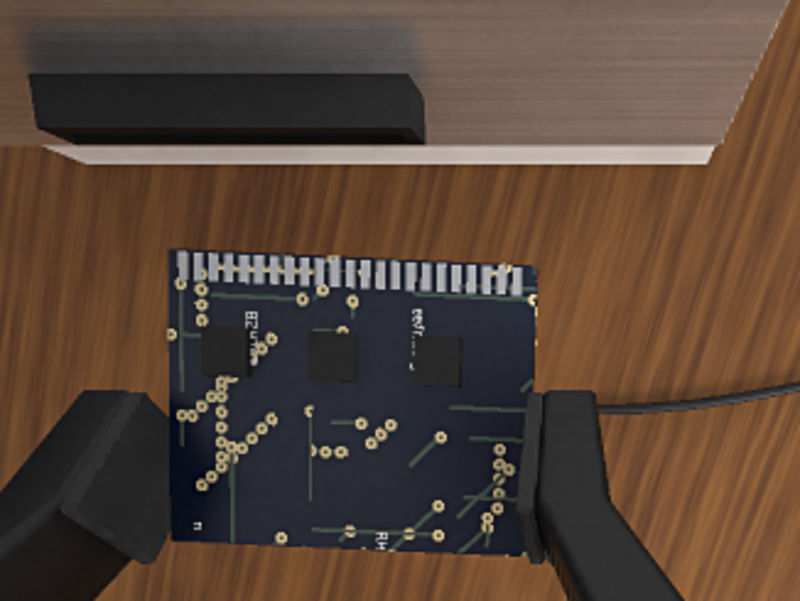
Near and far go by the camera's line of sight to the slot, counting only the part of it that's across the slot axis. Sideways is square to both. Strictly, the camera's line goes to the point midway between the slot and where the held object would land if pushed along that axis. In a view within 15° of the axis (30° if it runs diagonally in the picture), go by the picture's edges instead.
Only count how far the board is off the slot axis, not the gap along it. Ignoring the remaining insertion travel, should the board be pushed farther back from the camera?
Yes.

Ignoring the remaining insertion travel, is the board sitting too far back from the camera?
No.

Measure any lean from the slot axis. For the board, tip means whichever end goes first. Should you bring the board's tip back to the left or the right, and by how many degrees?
The left, 5°

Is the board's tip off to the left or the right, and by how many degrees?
The right, 5°

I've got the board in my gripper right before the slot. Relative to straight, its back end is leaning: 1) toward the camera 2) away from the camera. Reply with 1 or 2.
1

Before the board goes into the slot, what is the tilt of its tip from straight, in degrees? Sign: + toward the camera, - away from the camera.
-4°

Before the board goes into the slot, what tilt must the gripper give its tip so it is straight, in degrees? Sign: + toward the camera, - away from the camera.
+4°

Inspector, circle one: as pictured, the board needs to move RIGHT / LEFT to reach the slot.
Left

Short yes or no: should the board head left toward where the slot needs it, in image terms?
Yes
